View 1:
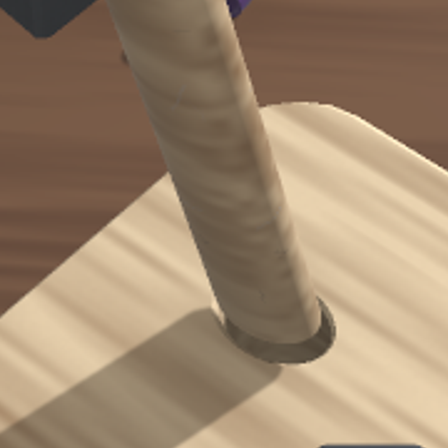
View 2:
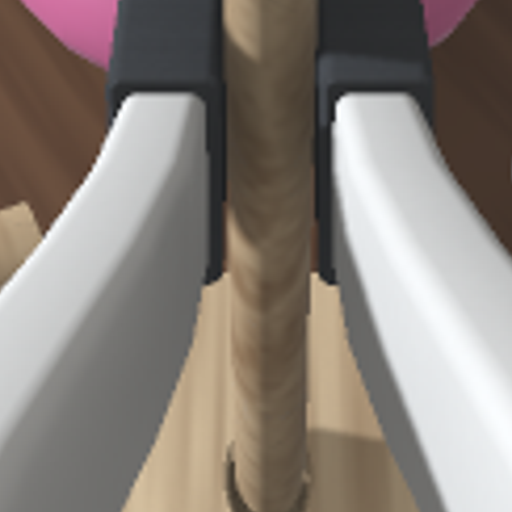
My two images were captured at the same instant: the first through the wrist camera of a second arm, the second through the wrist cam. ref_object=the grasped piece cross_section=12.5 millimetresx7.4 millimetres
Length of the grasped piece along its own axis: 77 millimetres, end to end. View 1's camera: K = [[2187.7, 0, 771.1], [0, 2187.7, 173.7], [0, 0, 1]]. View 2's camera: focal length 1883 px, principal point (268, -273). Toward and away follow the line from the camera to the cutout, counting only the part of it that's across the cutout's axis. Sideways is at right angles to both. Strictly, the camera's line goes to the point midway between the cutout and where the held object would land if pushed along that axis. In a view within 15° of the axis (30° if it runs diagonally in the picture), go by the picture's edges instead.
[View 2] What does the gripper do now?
It's lined up and straight, so slide it straight in.
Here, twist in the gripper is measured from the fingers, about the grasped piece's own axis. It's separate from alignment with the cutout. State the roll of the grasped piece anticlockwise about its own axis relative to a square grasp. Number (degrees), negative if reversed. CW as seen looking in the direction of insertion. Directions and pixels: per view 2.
0
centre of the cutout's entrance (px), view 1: (273, 317)
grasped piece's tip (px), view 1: (267, 303)
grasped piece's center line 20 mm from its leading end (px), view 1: (223, 173)
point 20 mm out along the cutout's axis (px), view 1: (230, 191)
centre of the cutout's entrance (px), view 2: (268, 474)
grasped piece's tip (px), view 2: (269, 459)
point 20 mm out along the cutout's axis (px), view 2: (268, 367)
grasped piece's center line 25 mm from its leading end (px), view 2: (270, 320)
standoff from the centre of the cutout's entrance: 2.7 mm
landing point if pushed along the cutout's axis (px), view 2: (269, 473)
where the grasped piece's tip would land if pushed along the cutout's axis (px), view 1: (273, 319)
